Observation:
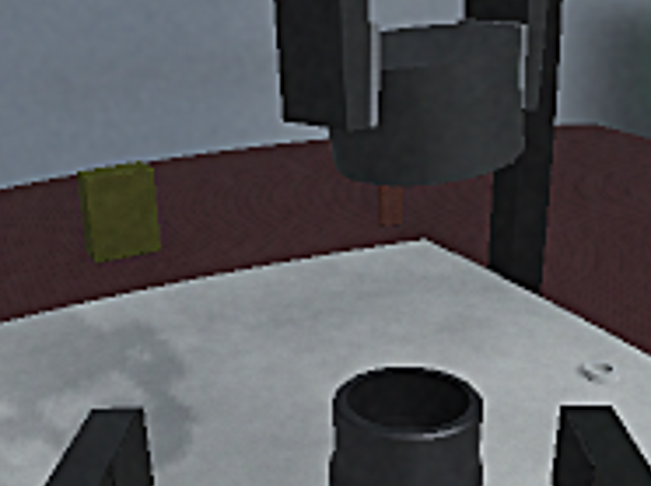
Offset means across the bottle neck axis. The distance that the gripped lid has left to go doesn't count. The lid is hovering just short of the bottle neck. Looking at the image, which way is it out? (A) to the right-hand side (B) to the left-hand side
A
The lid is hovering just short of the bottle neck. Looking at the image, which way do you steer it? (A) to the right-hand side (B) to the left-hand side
B
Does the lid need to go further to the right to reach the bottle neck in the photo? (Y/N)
N
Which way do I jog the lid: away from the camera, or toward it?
toward
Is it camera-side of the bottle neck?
No.
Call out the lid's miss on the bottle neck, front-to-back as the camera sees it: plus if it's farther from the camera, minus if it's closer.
+3 mm
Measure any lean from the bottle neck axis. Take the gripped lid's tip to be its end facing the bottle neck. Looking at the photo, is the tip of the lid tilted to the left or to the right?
To the right.
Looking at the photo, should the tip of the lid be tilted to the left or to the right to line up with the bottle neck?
To the left.
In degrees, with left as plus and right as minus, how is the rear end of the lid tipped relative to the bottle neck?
+8°
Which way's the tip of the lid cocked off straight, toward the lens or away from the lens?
Away
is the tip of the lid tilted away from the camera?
yes
